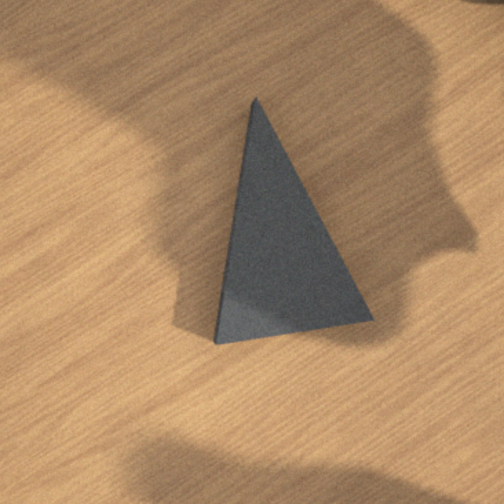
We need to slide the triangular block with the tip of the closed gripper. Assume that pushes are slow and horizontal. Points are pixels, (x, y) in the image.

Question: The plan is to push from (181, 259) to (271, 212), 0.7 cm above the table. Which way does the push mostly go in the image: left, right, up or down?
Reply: right

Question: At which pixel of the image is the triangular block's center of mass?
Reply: (279, 253)

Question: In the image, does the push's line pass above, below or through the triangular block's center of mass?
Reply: Above it

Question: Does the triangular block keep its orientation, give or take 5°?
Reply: No
